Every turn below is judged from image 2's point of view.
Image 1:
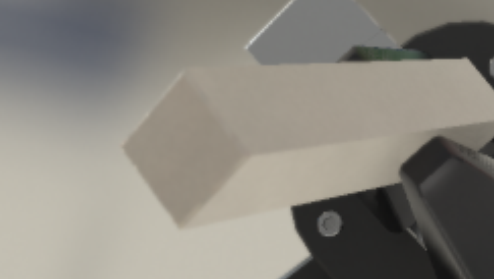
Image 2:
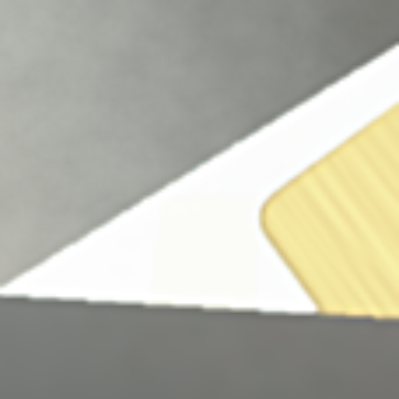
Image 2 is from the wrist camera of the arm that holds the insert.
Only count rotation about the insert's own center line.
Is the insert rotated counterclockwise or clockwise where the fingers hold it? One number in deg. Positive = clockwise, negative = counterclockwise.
-4
